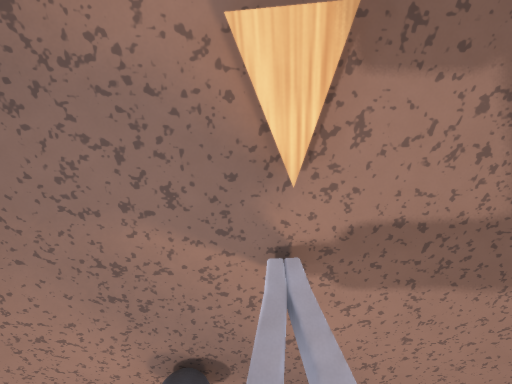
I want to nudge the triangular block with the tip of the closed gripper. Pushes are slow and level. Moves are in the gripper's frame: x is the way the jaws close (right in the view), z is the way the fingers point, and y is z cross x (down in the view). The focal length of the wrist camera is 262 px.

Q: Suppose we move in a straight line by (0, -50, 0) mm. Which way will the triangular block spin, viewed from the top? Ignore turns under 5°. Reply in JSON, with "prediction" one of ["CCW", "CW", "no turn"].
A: {"prediction": "no turn"}
